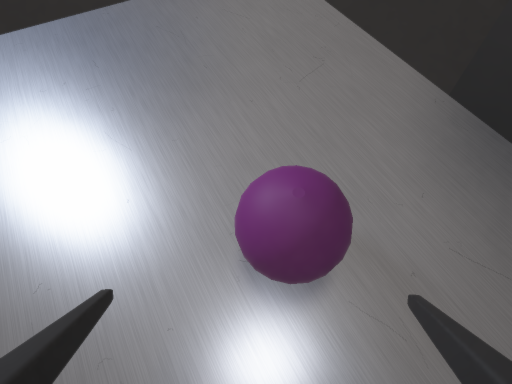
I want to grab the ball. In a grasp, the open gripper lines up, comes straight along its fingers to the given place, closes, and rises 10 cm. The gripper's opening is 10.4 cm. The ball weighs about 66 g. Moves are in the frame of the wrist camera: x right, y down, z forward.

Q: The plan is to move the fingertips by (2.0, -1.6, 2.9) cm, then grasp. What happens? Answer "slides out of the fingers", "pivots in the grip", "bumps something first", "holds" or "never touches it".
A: slides out of the fingers
